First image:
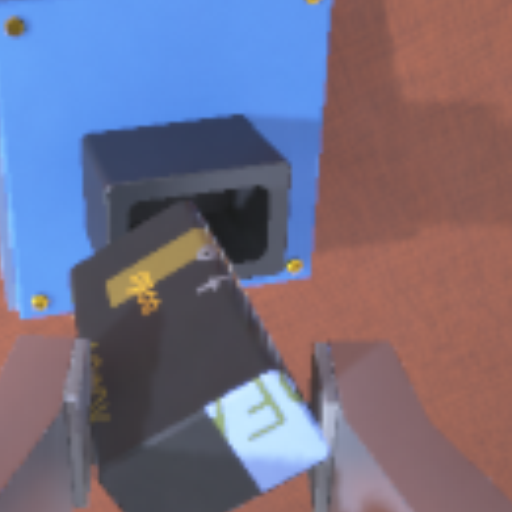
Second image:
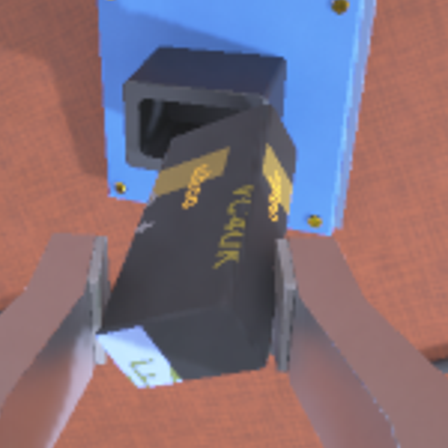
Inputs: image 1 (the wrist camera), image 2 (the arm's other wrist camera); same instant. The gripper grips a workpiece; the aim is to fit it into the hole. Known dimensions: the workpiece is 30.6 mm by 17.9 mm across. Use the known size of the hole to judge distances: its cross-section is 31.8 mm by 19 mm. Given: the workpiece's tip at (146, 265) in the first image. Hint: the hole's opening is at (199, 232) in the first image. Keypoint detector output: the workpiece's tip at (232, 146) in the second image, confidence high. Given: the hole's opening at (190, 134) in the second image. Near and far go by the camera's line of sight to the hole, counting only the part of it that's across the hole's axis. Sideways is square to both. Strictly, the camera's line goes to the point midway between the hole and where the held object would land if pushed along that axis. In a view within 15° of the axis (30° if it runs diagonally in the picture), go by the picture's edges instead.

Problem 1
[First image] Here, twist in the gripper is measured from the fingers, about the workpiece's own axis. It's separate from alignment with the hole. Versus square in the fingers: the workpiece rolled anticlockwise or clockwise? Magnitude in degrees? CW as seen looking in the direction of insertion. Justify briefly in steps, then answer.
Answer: Across its tip, its midline runs from (88, 300) to (205, 229)
Square in the fingers, that would run from (77, 270) to (214, 260)
So it's rolled about 30° anticlockwise
So: anticlockwise, 30°

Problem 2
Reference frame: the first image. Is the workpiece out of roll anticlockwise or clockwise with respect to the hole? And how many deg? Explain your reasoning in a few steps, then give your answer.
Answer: Across its tip, its midline runs from (88, 300) to (205, 229)
Matched to the hole, that would run from (78, 271) to (214, 259)
So it's rolled about 28° anticlockwise
So: anticlockwise, 28°

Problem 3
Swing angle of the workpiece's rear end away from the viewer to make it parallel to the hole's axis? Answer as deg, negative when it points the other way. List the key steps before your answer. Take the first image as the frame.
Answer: Tip at (146, 265)
50 mm back along its center line: (188, 388)
If it were straight, that would be at (218, 412)
The difference has a component of 32.8 px toward the viewer
At about 4.63 px/mm, that's 32.8 / 4.63 = 7.1 mm
Its rear end leans asin(7.1 / 50) = 8° that way, so its tip points away from the viewer
So: 8

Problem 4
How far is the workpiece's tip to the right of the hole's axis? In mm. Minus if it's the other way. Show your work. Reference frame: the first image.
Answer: Tip at (146, 265), hole at (199, 232)
Gap along the axis ≈ 7.5 mm
Pushed straight in, it lands at (138, 248)
Its miss has a component of 61.5 px to the left
Scale that way ≈ 4.57 px/mm
Offset = 61.5 / 4.57 = 13.5 mm
So: -13.5
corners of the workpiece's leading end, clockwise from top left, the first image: (67, 271), (186, 198), (224, 259), (108, 328)
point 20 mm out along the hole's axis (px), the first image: (228, 277)
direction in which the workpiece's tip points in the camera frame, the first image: [-0.06, -0.40, 0.91]
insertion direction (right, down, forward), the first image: [-0.17, -0.49, 0.86]
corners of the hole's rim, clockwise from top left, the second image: (137, 97), (248, 110), (244, 171), (139, 155)
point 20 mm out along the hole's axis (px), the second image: (168, 167)
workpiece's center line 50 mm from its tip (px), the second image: (197, 275)
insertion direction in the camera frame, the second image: [0.41, -0.48, 0.77]
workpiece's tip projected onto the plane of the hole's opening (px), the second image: (239, 134)

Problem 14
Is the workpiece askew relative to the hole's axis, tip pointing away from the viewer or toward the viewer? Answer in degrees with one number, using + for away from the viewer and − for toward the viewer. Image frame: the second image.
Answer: -3

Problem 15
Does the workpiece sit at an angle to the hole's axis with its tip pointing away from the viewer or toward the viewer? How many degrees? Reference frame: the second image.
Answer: toward, 3°

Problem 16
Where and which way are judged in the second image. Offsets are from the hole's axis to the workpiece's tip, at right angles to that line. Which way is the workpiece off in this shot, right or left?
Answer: It's off to the right.

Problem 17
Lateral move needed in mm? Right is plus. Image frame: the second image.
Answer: -11.5 mm
